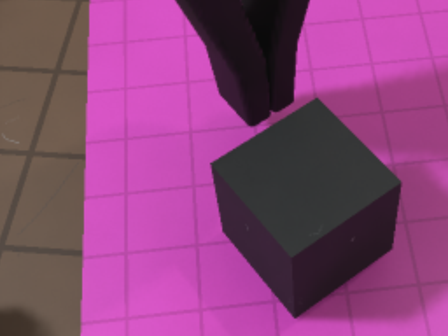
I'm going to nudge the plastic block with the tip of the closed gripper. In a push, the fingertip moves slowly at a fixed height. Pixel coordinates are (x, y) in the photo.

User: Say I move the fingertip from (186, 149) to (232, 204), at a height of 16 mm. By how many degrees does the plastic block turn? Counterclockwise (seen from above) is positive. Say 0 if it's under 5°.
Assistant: 13
